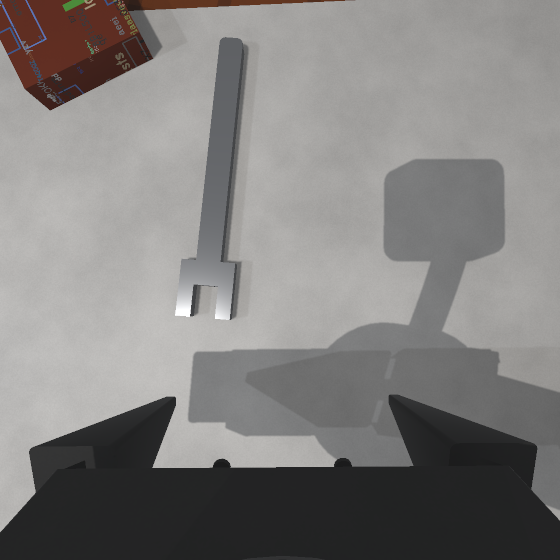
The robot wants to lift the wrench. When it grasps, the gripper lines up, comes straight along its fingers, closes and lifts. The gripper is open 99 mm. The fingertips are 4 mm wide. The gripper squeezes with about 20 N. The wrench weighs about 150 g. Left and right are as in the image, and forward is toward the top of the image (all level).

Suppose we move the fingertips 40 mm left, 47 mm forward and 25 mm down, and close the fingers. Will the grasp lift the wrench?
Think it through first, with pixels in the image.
Open fingertips: (119, 300) and (298, 298)
Their height above the table: 4 mm
Way in: clear.
The fingers overlap it by 5 mm from their tips.
Width at the pads: 29 mm
Once gripped, the pads press on it about 5° from head-on.
Weight: about 150 g
Center of mass: (217, 188)
The pads can hold that.
Answer: Yes
